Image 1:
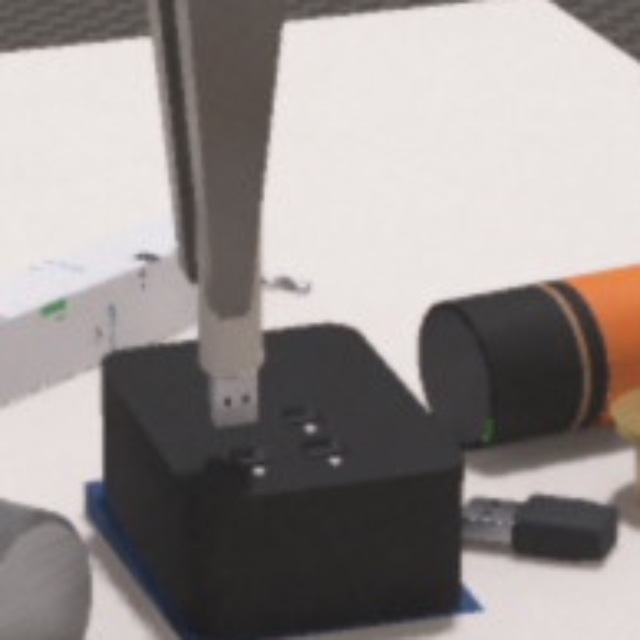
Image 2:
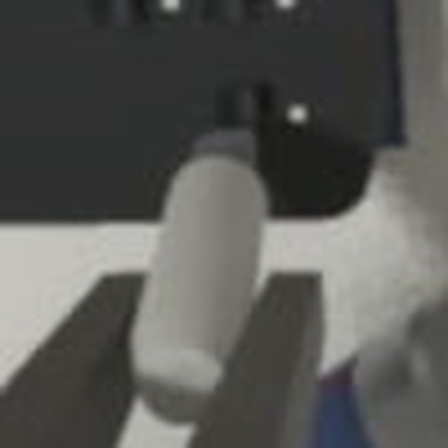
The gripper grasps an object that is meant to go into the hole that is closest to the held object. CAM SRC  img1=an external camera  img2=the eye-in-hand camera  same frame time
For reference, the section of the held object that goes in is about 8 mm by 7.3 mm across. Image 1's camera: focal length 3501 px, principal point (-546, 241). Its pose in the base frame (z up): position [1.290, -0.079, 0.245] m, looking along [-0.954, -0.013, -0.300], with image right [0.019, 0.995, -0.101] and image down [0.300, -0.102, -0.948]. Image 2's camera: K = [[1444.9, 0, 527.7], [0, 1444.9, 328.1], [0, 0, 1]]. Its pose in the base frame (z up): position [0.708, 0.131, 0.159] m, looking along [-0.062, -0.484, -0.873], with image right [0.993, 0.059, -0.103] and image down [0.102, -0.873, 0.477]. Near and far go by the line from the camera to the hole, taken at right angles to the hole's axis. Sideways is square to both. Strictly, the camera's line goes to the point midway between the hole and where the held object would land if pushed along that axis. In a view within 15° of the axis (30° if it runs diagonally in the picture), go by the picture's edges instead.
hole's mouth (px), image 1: (248, 457)
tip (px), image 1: (231, 415)
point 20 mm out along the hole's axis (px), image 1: (247, 364)
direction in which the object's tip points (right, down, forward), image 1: [0.12, 0.87, 0.49]
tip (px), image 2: (227, 159)
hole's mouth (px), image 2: (246, 113)
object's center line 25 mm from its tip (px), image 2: (209, 251)
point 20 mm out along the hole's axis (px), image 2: (217, 172)
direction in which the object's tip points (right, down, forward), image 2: [-0.10, -0.51, 0.85]
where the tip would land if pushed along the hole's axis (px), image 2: (240, 134)
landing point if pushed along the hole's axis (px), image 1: (232, 456)
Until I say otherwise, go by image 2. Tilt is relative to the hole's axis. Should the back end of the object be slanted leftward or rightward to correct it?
It should be slanted leftward.
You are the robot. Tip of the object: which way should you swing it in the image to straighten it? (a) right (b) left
a
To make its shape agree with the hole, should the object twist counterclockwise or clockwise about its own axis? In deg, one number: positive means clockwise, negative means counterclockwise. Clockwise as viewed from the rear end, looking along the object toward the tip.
-1
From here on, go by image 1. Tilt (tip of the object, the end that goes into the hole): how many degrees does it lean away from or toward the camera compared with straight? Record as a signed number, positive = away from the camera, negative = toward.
6°
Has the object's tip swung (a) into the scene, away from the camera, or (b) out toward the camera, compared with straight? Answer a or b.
a
